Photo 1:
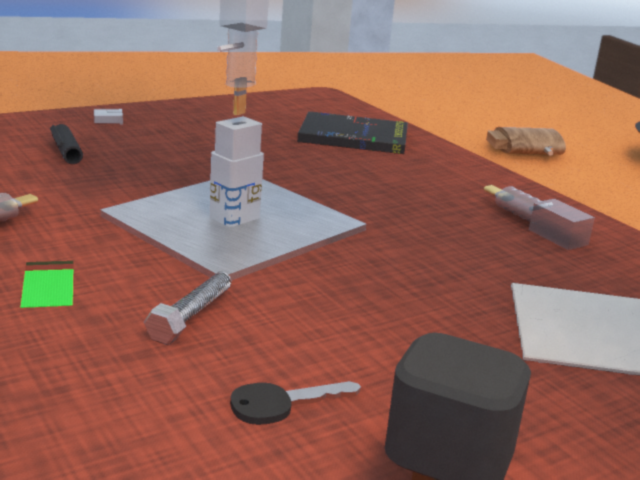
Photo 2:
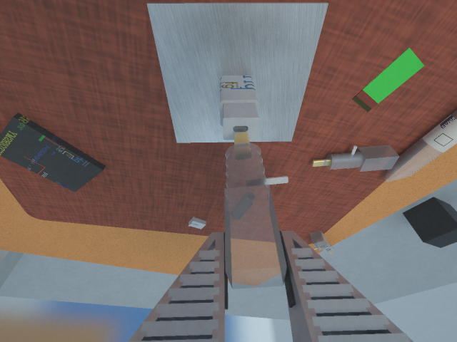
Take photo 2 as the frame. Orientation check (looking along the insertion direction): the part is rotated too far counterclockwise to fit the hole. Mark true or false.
True

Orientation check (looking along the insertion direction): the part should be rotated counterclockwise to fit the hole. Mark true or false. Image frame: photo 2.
False

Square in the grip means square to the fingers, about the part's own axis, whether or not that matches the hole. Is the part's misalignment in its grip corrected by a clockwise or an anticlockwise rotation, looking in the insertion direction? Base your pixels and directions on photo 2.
Clockwise
